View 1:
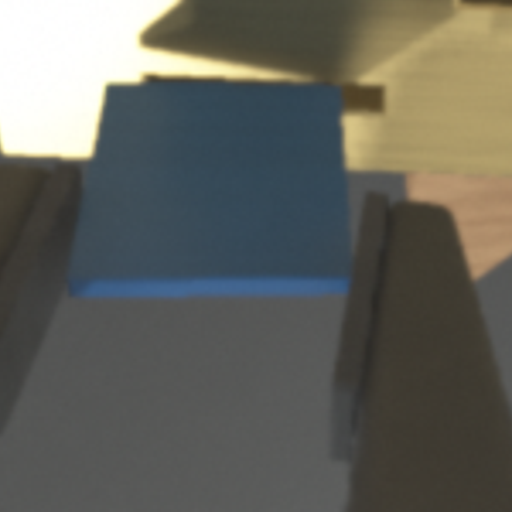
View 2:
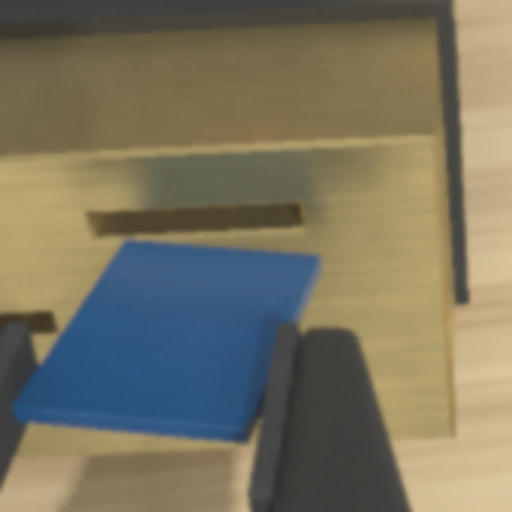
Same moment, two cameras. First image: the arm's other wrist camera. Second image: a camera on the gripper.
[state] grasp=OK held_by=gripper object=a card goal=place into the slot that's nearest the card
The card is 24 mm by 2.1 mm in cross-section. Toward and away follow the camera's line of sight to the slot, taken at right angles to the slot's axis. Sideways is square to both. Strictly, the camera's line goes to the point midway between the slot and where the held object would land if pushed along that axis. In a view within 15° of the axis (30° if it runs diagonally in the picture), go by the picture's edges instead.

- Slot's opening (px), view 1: (264, 95)
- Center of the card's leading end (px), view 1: (224, 90)
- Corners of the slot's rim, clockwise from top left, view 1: (143, 75), (382, 87), (382, 114), (146, 102)
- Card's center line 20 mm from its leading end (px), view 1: (218, 204)
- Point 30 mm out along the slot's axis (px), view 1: (210, 271)
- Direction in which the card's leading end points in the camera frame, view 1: [-0.17, -0.58, 0.79]
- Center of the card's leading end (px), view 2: (223, 253)
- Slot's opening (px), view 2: (196, 222)
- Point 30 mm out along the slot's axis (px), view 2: (148, 375)
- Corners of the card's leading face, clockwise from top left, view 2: (125, 238), (321, 254), (322, 269), (128, 253)
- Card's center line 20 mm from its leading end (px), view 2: (168, 353)
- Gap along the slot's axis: 3.4 mm
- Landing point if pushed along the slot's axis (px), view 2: (227, 238)
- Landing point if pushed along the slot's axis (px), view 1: (230, 73)
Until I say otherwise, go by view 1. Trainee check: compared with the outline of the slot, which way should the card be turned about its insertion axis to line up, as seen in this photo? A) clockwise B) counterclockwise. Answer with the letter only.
B
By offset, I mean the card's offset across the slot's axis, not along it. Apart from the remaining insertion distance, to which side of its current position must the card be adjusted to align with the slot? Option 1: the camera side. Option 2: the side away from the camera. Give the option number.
2
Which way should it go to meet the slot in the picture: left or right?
Right
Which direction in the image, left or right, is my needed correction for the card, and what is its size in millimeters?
Right, 4.0 mm
